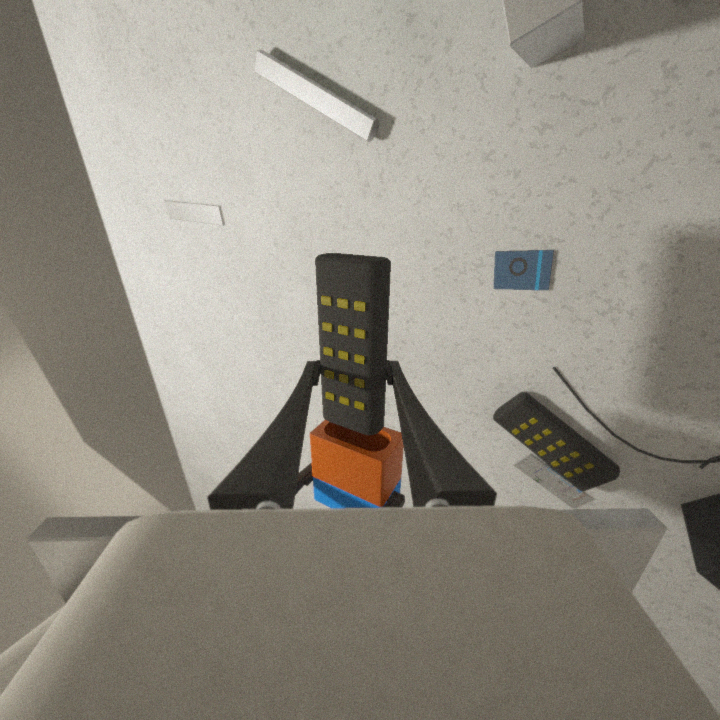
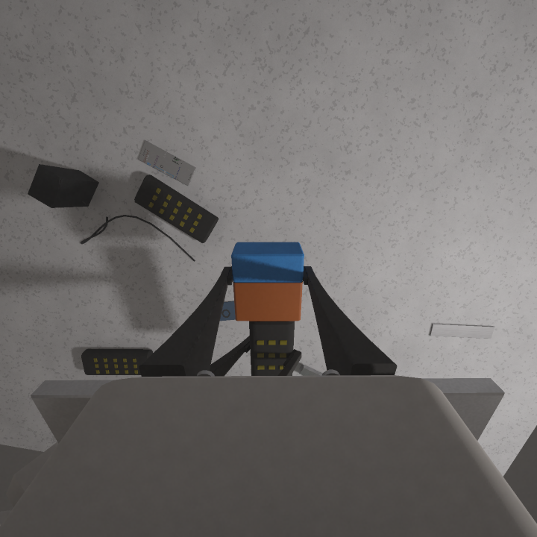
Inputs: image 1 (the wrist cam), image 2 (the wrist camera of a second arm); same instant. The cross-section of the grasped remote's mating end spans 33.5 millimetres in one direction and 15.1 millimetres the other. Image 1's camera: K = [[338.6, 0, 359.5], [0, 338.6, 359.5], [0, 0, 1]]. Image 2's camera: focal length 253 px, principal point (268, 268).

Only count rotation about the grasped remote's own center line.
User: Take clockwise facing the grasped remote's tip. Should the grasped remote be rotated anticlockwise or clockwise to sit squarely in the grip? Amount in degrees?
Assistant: Clockwise, 31°
